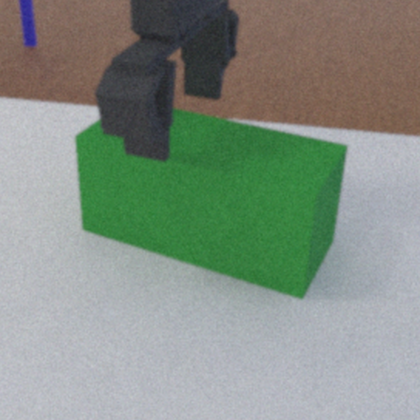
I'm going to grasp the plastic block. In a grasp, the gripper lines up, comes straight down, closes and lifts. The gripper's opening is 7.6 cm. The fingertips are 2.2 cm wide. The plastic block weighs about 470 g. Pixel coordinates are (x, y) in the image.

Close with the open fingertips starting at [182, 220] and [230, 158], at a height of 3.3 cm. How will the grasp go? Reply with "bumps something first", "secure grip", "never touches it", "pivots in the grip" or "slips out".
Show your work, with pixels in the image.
Way in: clear.
The fingers overlap it by 3.0 cm from their tips.
Width at the pads: 6.0 cm
Once gripped, the pads press on it head-on.
Weight: about 470 g
Center of mass: [207, 190], 0.2 cm horizontally from the middle of where it's gripped
The pads can hold that.
Answer: secure grip
